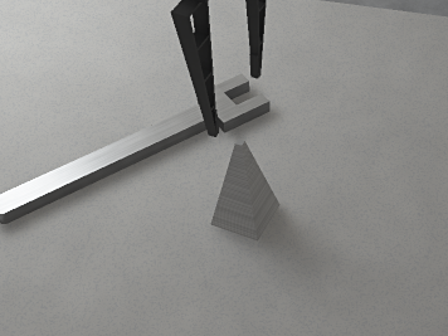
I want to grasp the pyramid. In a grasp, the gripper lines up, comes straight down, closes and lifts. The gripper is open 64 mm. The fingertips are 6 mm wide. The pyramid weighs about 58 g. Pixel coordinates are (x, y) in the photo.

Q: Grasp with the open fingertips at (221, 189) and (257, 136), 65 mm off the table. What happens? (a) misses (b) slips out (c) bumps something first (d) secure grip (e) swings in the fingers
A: d
